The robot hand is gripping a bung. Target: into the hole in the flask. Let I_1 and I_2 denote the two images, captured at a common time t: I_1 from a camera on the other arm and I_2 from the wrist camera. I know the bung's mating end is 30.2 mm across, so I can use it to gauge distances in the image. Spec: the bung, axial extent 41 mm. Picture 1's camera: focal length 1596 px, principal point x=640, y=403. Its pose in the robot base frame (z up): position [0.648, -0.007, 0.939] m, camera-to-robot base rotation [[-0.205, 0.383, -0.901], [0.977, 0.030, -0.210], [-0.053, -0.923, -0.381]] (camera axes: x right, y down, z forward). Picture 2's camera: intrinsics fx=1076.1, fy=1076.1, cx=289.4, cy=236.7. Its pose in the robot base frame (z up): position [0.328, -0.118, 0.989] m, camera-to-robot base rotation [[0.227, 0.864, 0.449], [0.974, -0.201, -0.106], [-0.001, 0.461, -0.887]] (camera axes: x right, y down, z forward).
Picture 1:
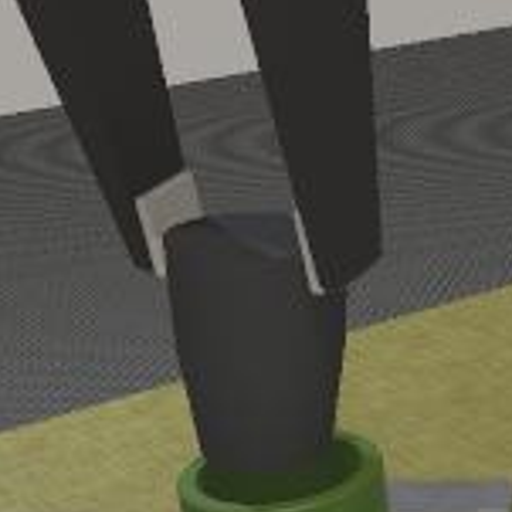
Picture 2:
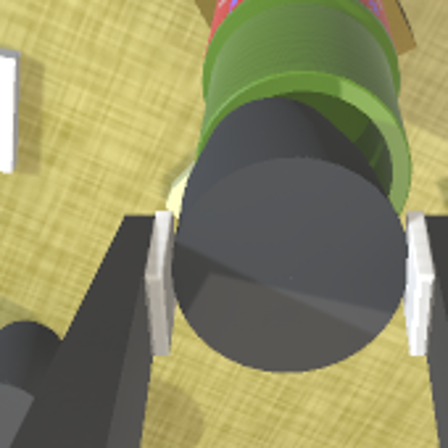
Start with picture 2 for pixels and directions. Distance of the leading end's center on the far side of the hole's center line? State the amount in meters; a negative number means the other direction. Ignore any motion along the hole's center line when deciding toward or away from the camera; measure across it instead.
-0.0030

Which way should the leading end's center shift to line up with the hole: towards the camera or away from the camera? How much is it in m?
away, 0.0030 m
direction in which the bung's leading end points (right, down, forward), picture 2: [-0.07, -0.40, 0.91]
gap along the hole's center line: 0.0023 m
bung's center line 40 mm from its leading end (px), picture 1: x=256, y=238
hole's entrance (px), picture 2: x=303, y=176
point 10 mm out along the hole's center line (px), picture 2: x=303, y=201
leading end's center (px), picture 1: x=266, y=446

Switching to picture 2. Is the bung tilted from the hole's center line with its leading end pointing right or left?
left

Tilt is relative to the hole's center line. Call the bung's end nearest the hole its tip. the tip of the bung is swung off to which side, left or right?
left
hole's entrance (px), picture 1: x=280, y=467
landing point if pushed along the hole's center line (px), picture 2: x=274, y=159

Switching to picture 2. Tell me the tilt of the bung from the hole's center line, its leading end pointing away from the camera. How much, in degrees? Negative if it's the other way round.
4

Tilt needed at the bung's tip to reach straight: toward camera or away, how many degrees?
Toward, 4°
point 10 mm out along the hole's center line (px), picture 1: x=272, y=417
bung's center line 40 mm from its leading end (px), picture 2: x=290, y=267
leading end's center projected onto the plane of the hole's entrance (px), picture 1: x=268, y=458
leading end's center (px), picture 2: x=274, y=165

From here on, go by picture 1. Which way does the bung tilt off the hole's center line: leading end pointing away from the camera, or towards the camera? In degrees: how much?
0°

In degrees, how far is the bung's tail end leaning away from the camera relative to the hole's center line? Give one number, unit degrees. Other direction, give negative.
0
